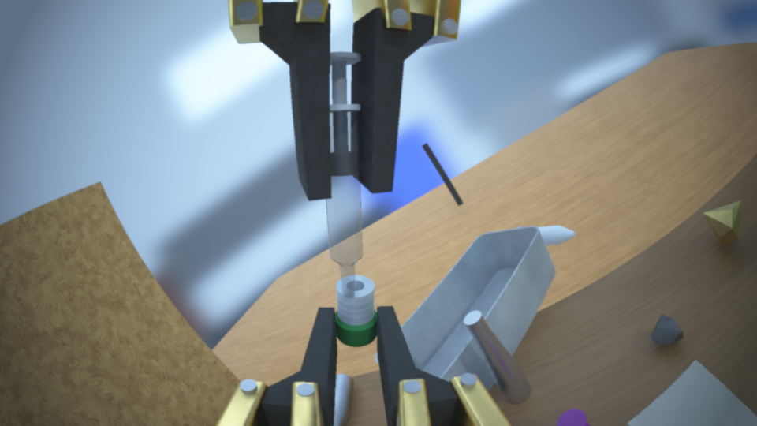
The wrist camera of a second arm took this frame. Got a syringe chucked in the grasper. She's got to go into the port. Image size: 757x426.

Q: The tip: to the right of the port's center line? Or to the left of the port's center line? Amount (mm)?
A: 2.3 mm left
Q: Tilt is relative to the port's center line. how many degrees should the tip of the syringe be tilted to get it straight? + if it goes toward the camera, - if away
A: -3.7°
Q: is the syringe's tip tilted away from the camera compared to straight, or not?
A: no
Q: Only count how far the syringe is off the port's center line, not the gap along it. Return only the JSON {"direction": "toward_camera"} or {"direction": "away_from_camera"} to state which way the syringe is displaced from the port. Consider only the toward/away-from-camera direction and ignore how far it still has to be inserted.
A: {"direction": "toward_camera"}
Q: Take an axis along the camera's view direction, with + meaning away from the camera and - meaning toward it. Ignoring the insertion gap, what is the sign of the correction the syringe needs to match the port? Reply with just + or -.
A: +
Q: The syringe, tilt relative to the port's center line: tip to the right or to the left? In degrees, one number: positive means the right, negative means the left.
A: 1.7
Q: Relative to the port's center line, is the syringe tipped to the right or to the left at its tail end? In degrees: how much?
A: 1.7 degrees left
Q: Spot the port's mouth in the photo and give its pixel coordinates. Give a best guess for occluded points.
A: [355, 285]
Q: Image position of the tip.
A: [349, 294]
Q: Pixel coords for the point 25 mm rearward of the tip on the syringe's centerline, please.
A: [344, 229]
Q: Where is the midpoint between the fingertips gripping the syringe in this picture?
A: [342, 184]
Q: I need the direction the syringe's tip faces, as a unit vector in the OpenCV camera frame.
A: [0.01, 0.95, 0.31]
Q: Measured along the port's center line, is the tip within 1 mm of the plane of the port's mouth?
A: yes
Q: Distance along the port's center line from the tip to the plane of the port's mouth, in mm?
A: 0.3 mm
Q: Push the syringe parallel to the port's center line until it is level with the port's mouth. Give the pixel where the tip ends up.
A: [349, 295]
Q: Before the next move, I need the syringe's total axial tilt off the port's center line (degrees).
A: 4.1
